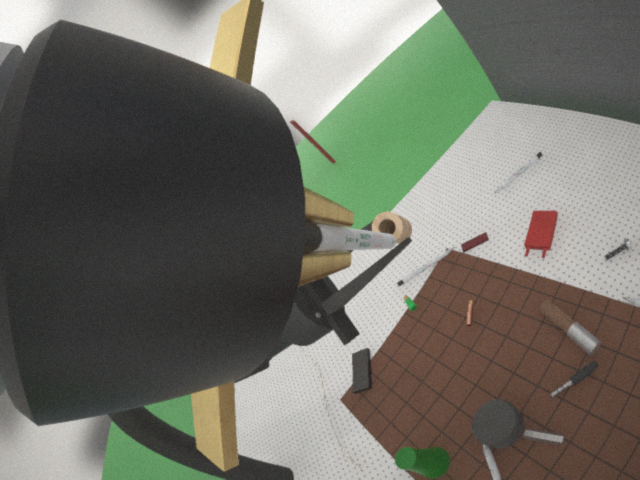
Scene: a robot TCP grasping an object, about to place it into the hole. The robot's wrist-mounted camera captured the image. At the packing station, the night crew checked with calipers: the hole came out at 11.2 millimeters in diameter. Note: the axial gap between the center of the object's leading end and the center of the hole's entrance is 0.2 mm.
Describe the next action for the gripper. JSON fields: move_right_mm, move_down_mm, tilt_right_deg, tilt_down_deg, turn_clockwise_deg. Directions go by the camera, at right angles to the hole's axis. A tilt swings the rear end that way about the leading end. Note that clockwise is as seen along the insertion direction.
{"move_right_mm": -6.2, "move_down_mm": -9.2, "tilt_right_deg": 3, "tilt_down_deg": 1, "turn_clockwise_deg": 0}
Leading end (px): [396, 241]
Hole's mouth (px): [387, 227]
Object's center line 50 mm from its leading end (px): [372, 240]
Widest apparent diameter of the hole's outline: 17 px
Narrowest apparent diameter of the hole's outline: 17 px
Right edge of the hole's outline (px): [395, 227]
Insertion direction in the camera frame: [0.41, 0.01, 0.91]
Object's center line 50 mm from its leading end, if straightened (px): [377, 241]
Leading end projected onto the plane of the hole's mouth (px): [396, 241]
